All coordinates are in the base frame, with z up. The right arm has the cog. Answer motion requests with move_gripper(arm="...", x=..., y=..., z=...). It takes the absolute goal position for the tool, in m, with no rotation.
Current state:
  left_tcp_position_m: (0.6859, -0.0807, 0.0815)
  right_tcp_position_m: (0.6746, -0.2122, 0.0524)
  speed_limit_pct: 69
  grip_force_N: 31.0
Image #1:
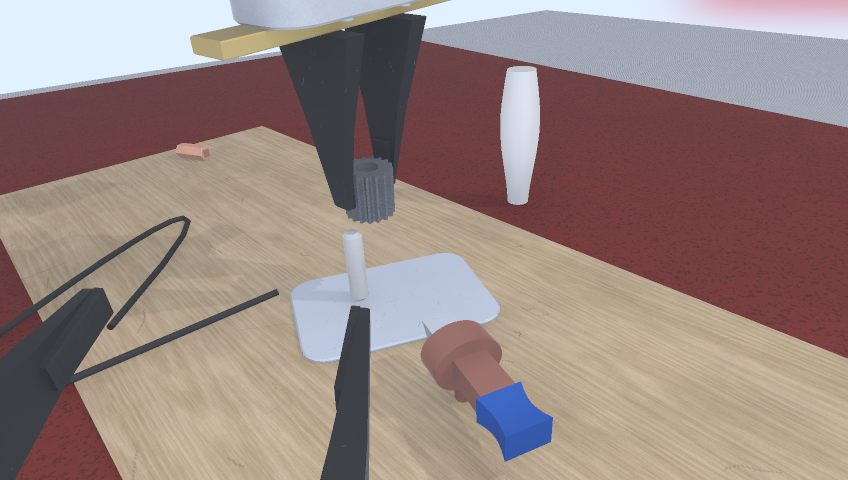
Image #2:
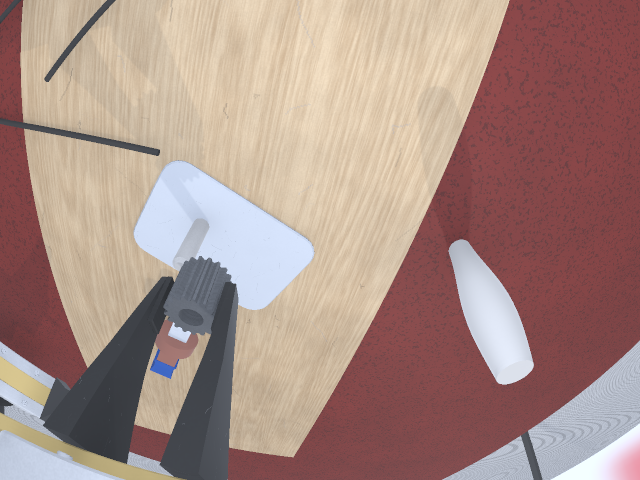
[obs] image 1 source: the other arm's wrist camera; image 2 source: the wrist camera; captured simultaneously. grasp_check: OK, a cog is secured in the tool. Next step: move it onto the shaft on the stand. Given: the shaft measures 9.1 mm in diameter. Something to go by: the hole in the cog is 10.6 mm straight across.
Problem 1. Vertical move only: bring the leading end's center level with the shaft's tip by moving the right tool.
move_gripper(arm="right", x=0.6746, y=-0.2122, z=0.0476)
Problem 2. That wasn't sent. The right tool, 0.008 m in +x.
move_gripper(arm="right", x=0.6826, y=-0.2122, z=0.0524)
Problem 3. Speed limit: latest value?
69%
